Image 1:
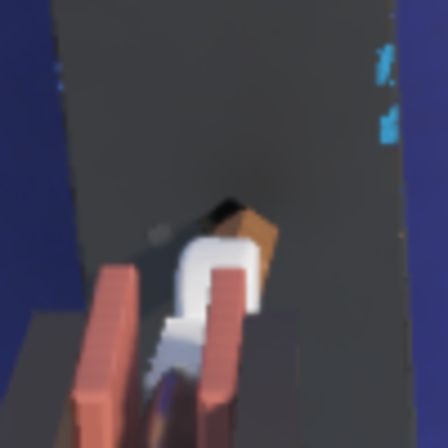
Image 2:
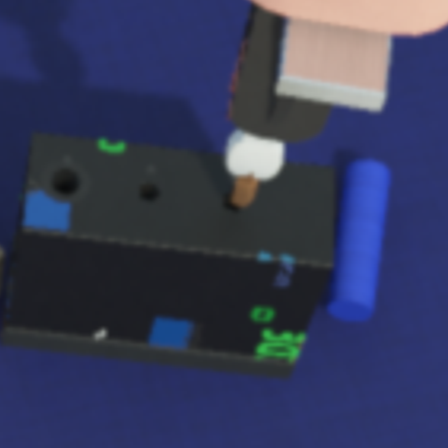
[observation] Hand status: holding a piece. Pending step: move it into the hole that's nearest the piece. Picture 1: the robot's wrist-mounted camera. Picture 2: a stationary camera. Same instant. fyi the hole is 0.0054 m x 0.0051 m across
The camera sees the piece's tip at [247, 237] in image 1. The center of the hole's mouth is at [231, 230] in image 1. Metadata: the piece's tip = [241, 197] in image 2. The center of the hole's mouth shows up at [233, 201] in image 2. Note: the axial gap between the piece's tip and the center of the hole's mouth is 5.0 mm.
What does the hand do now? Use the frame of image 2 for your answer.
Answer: Swing the piece's tail end 3.4 deg nearer to the camera, pivoting on its leading end. Twist it 3.8 deg anticlockwise, as seen from its tail end. Shift the piece 1.5 mm to the left and 1.3 mm further from the camera. Then guide it straight in.
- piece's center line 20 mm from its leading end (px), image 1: [217, 335]
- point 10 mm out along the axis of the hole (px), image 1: [224, 275]
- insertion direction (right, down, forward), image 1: [0.00, -0.45, 0.89]
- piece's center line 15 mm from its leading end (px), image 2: [251, 163]
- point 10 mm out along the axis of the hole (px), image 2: [239, 180]
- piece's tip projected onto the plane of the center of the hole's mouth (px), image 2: [238, 208]
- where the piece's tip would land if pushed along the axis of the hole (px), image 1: [250, 215]

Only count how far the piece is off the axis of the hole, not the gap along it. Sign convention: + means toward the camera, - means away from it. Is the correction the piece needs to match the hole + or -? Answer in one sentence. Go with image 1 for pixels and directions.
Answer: The correction is -.

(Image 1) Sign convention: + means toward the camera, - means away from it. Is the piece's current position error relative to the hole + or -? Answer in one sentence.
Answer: The error is +.
